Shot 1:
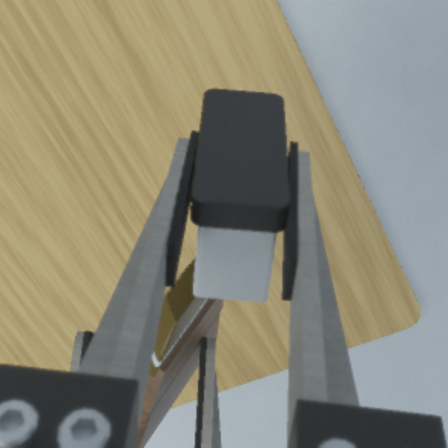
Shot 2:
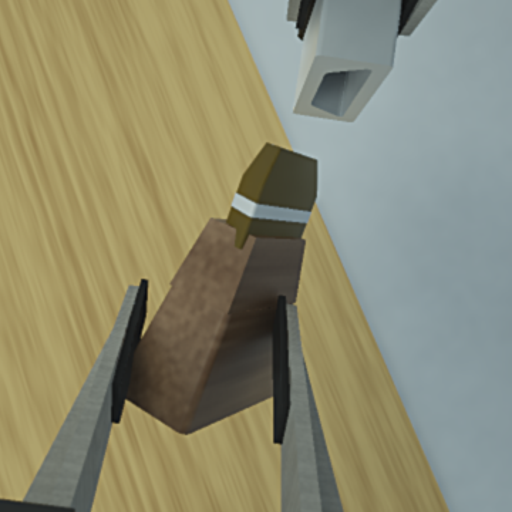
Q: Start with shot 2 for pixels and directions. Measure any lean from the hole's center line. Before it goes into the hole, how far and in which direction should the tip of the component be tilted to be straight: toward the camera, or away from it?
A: 15.0° away from the camera
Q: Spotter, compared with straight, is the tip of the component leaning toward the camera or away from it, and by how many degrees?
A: Toward the camera, 15.0°
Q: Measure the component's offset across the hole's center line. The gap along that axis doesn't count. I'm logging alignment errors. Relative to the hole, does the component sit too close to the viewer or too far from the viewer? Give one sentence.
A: It sits too close to the viewer.
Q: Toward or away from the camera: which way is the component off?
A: Toward the camera
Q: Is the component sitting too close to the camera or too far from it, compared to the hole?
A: Too close
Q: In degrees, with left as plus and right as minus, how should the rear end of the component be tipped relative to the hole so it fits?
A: -12.1°
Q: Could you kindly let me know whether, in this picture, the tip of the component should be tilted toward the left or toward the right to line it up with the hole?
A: The tip should be tilted toward the left.
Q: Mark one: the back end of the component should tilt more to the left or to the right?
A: right
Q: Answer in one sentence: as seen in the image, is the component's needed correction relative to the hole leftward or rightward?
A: Its needed correction is rightward.
